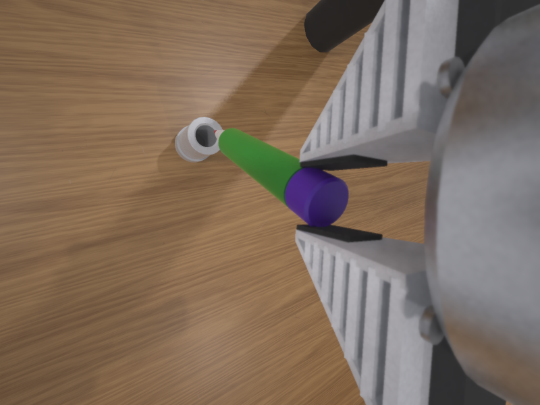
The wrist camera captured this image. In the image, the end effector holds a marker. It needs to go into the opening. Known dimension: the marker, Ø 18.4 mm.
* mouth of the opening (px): [206, 135]
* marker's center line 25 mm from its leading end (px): [224, 137]
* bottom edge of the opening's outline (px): [207, 146]
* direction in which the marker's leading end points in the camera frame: [-0.45, -0.41, 0.80]
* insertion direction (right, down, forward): [-0.50, -0.05, 0.86]
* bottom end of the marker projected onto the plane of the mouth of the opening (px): [204, 138]
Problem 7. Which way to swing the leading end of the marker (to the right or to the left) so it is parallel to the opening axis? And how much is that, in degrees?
1 deg left
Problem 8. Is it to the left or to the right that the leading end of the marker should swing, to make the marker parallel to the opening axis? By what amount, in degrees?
1 deg left
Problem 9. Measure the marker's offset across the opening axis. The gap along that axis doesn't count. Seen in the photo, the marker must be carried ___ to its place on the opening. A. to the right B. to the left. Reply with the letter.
A
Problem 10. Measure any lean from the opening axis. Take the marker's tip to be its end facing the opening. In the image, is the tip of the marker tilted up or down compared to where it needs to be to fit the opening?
up
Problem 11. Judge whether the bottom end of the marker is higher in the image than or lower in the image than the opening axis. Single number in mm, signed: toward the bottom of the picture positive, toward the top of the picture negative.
2.4
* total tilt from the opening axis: 21 deg
